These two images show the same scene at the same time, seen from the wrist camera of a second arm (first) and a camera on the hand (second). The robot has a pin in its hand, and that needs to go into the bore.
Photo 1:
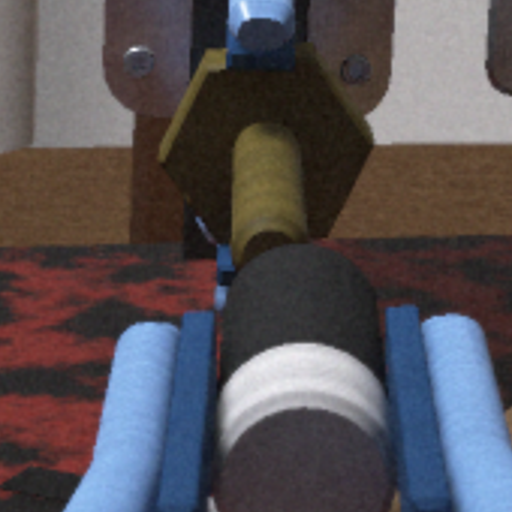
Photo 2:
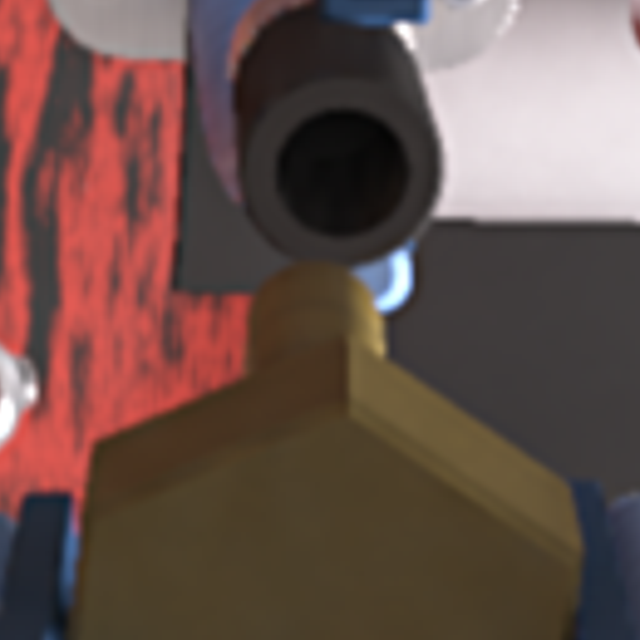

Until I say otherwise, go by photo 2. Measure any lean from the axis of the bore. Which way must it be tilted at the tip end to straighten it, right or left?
left
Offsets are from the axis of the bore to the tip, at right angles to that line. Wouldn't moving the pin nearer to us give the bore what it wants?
Yes
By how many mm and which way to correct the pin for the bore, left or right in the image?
3 mm right
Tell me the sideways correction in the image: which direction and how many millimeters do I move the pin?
Right, 3 mm
